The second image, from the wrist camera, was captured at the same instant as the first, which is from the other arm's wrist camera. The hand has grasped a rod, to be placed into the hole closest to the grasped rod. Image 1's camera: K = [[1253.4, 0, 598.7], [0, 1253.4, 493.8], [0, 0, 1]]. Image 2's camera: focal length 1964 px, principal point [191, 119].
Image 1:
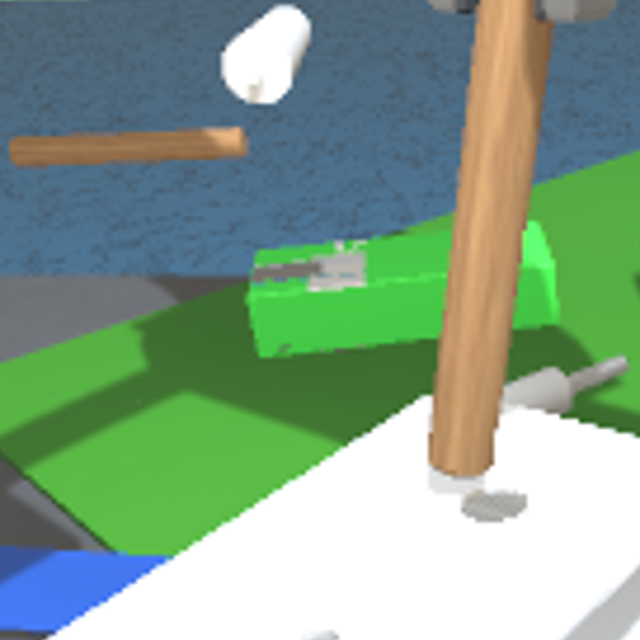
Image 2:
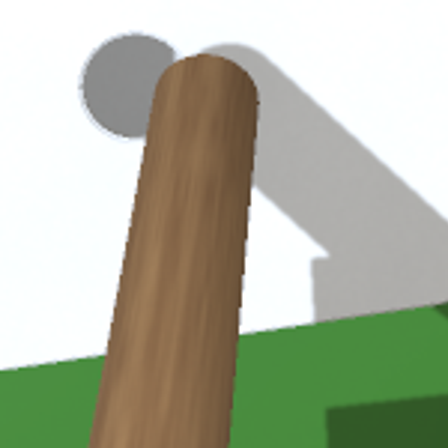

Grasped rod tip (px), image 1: [459, 466]
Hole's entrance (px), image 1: [494, 502]
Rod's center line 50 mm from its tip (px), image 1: [502, 129]
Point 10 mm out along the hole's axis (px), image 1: [487, 443]
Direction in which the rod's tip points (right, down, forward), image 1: [-0.16, 0.89, 0.42]
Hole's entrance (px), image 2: [136, 88]
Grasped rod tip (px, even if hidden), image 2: [206, 96]
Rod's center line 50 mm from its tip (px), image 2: [162, 425]
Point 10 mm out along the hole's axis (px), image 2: [134, 117]
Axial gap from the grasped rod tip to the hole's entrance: 4.0 mm
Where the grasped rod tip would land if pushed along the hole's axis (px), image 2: [206, 85]
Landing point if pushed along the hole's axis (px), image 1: [462, 488]
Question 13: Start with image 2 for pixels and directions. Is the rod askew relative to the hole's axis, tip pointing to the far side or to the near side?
Near side
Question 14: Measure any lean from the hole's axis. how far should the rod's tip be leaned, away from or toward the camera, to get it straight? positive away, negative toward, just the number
+13°
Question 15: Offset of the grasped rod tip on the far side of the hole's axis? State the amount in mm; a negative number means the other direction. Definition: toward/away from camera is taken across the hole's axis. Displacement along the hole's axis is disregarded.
-0.3
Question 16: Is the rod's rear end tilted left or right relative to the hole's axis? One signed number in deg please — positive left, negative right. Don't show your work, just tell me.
+5
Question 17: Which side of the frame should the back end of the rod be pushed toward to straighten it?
Right
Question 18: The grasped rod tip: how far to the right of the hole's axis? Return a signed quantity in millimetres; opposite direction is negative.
+6.7
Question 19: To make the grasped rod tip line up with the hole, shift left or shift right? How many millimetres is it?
Left, 6.7 mm
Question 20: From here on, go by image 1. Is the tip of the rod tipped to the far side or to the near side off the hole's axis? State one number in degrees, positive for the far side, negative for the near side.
-5
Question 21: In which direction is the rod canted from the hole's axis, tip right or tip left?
Left
